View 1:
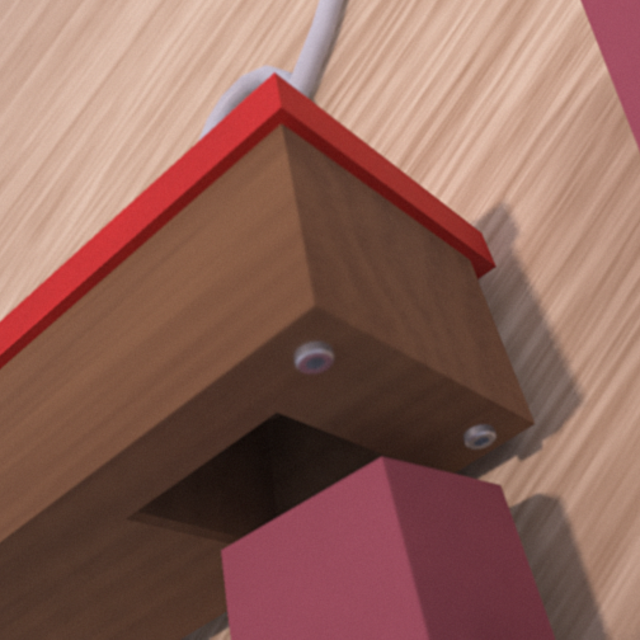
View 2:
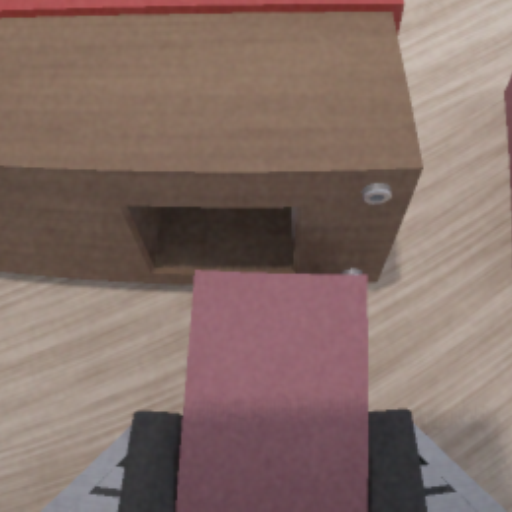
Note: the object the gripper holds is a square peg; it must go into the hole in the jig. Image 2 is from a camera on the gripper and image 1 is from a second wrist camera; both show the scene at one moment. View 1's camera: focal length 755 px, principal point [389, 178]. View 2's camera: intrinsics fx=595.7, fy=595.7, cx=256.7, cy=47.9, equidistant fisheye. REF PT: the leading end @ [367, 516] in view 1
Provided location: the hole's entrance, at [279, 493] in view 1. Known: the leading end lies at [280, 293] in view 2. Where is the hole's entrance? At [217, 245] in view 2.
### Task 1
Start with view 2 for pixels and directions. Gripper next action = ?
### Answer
Tilt the square peg's back end 2° to the right and 7° toward the viewer, pivoting on its leading end. Shift the square peg 10.2 mm to the left and 3.5 mm toward the viewer. Then guide it straight in.
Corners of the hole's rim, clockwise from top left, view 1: [134, 517], [276, 417], [412, 470], [280, 552]
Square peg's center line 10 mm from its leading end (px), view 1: [388, 607]
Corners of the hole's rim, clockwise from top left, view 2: [125, 208], [297, 209], [292, 273], [154, 271]
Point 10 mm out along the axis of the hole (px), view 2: [214, 303]
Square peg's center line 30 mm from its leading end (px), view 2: [272, 478]
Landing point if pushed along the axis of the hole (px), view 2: [279, 255]
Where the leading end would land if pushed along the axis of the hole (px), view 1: [357, 463]
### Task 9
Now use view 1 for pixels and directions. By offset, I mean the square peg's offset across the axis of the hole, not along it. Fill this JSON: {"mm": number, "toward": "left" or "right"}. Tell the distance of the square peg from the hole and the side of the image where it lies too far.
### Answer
{"mm": 10.2, "toward": "right"}
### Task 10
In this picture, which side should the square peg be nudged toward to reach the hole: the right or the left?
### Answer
It should be nudged toward the left.
